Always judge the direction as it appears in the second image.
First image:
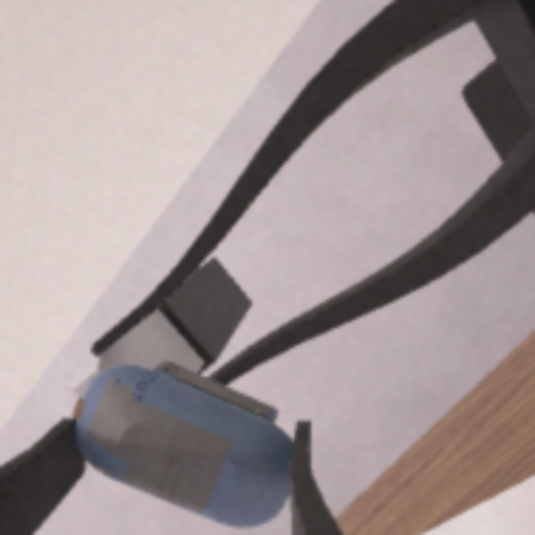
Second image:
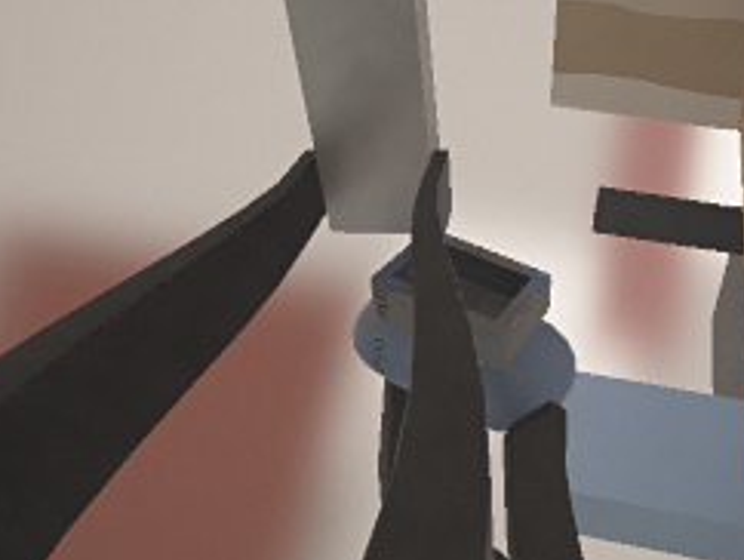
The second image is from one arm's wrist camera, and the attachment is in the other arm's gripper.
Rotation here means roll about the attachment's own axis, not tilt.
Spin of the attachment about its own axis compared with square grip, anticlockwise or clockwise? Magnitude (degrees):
anticlockwise, 24°
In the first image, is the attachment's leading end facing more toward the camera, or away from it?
away
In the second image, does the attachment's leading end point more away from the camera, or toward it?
toward
